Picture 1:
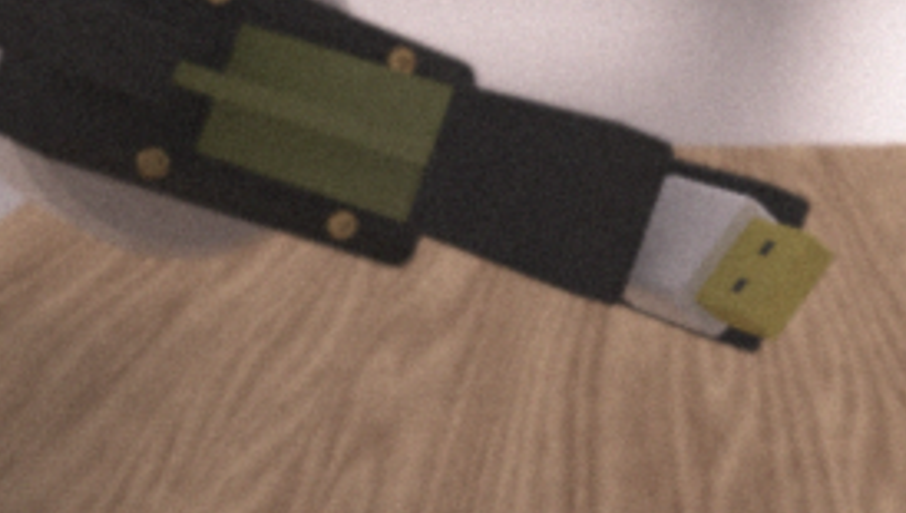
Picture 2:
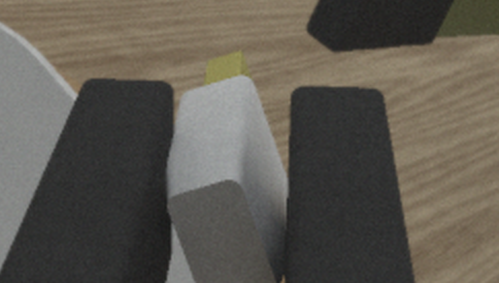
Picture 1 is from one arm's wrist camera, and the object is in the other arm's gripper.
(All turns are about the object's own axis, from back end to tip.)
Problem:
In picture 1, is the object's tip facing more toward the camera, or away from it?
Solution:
toward

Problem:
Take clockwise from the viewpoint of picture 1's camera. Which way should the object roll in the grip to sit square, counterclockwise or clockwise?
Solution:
counterclockwise

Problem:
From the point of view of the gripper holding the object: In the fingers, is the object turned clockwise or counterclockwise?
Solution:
counterclockwise

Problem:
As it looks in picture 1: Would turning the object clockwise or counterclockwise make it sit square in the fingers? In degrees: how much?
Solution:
20° counterclockwise
